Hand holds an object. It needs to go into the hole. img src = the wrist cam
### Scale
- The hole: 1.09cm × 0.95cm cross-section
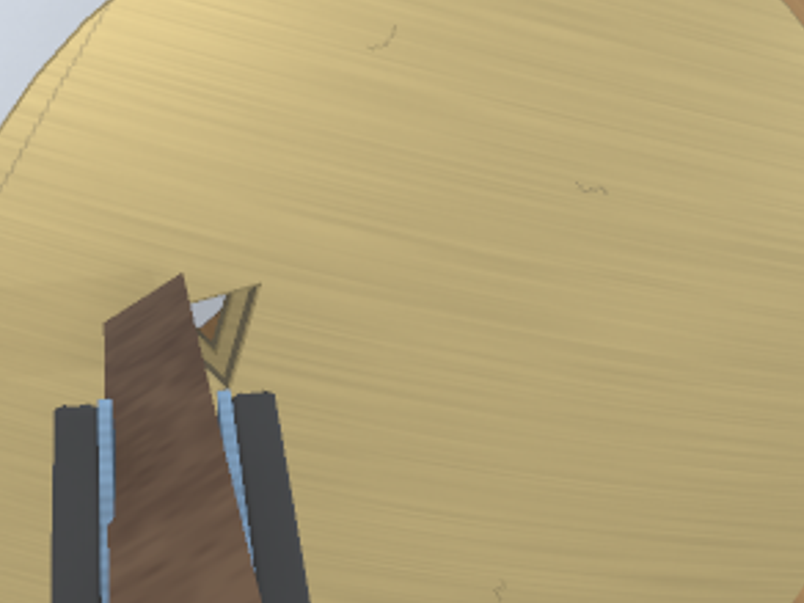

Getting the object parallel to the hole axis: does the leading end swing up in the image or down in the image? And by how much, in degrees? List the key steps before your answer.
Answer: Leading end at (158, 318)
30 mm back along its center line: (179, 457)
If it were straight, that would be at (170, 404)
The difference has a component of 54.8 px down in the image
At about 12.77 px/mm, that's 54.8 / 12.77 = 4.3 mm
Its rear end leans asin(4.3 / 30) = 8° that way, so its leading end points up in the image
Answer: Down, 8°
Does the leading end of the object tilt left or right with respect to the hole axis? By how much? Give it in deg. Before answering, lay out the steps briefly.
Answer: Leading end at (158, 318)
30 mm back along its center line: (179, 457)
If it were straight, that would be at (170, 404)
The difference has a component of 9.5 px right
At about 13.96 px/mm, that's 9.5 / 13.96 = 0.7 mm
Its rear end leans asin(0.7 / 30) = 1° that way, so its leading end points left
Answer: Left, 1°
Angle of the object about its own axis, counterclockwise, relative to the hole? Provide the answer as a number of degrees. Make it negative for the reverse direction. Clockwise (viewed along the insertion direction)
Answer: 20
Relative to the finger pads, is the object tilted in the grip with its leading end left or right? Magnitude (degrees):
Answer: Left, 1°
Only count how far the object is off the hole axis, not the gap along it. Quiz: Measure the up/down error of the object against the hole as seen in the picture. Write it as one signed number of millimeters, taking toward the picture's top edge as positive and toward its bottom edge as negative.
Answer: +1.6 mm
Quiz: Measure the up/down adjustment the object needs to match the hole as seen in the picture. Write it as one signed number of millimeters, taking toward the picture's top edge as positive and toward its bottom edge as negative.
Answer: -1.6 mm
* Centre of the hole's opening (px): (211, 330)
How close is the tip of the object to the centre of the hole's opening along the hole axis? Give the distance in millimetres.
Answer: Can't tell exactly from nearly end-on: probably 0 to 10 mm. A look from the side would settle it.
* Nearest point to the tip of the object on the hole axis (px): (212, 332)
